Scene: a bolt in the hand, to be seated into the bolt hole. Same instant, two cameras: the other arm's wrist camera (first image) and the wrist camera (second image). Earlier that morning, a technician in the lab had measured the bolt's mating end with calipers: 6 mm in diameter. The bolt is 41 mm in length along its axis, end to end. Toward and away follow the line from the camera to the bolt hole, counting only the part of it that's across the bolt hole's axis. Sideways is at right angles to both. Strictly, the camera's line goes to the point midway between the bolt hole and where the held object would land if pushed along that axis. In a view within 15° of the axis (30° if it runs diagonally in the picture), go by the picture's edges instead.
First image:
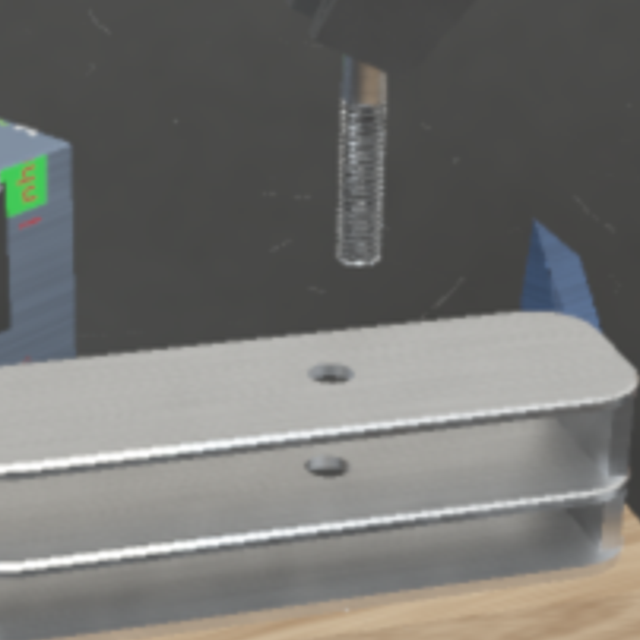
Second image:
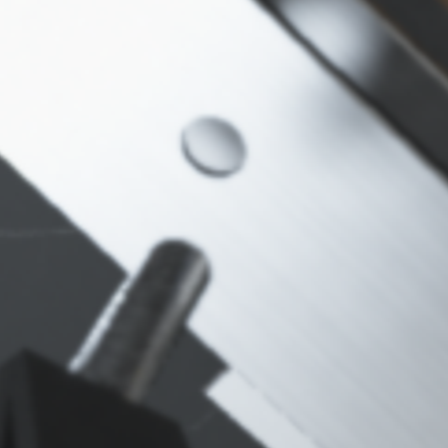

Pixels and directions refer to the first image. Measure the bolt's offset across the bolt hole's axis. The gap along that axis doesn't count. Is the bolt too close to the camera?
No.
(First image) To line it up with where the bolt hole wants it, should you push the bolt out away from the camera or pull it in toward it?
Pull in
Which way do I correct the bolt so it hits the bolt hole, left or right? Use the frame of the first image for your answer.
left
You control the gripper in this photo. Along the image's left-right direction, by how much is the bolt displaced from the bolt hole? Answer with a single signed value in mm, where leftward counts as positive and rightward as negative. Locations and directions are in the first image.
-3 mm
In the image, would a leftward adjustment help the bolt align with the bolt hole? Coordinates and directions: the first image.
Yes
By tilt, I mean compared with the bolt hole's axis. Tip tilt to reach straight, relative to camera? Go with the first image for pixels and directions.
2° away from the camera.
